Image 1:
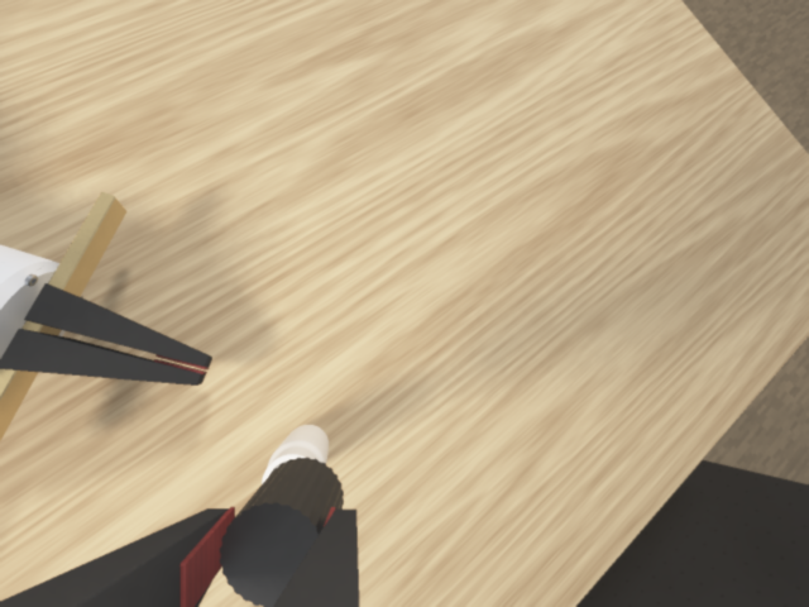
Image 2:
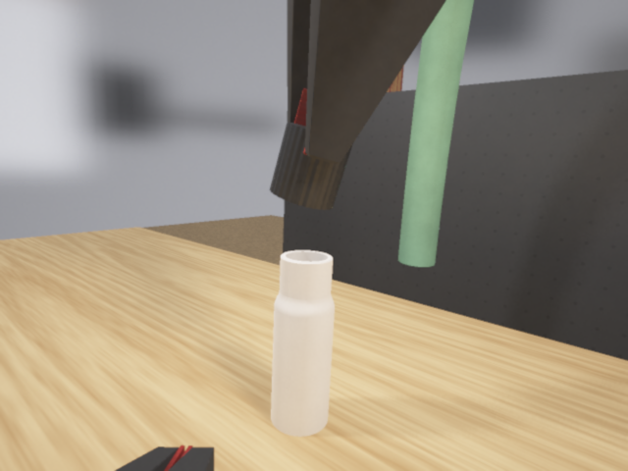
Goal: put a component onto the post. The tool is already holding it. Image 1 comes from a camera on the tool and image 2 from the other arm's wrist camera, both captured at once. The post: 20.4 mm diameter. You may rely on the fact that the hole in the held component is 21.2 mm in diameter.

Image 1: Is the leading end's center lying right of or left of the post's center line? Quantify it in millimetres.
Right, 6.0 mm
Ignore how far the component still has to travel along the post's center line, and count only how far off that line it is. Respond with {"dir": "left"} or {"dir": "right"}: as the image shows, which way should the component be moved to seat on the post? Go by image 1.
{"dir": "left"}
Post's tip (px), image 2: (306, 256)
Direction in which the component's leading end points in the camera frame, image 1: [0.01, 0.00, 1.00]
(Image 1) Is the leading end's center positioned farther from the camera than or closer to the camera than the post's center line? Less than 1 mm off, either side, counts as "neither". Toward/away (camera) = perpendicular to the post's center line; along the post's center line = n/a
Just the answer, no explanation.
Closer
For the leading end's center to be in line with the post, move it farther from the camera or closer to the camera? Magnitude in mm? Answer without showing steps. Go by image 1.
Farther, 3.7 mm
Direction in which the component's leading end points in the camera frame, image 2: [-0.28, 0.91, 0.30]
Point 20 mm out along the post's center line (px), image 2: (309, 205)
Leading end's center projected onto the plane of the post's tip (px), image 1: (309, 478)
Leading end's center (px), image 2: (301, 198)
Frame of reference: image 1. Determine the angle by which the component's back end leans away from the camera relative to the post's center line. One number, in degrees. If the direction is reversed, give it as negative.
14
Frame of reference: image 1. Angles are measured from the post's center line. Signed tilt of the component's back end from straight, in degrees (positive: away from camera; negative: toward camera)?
+14°
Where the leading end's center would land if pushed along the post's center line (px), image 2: (299, 252)
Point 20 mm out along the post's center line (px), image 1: (281, 501)
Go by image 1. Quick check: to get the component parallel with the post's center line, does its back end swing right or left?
Right
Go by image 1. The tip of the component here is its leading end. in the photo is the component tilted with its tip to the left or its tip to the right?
right
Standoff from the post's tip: 22.0 mm
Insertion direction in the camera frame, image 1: [-0.18, 0.19, 0.97]
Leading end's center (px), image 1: (303, 497)
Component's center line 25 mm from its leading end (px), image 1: (273, 551)
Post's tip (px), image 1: (290, 483)
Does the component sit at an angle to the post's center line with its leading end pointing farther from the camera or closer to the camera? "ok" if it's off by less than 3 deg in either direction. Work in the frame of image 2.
Farther
